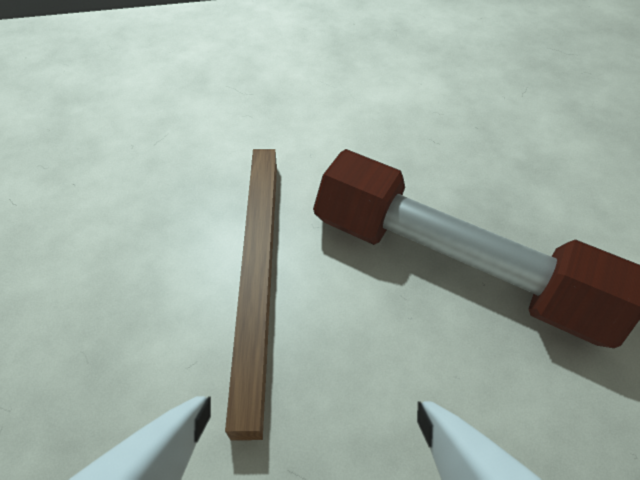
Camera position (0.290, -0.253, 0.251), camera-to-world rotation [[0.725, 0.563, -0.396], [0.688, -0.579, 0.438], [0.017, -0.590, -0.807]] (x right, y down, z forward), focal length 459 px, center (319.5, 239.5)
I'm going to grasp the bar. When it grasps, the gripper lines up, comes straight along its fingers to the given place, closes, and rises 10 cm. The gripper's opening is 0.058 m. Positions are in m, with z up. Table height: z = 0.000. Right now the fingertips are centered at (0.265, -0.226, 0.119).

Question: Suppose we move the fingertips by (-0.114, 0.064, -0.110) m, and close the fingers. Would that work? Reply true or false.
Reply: true

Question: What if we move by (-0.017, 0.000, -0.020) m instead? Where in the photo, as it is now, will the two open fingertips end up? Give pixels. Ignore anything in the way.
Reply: (189, 388) and (364, 392)

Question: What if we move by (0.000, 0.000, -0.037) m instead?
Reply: (229, 438) and (397, 441)

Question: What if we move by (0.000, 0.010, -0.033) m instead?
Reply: (250, 413) and (416, 417)

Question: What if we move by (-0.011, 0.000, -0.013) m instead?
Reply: (196, 394) and (382, 398)

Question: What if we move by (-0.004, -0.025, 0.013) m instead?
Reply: (108, 456) and (351, 461)
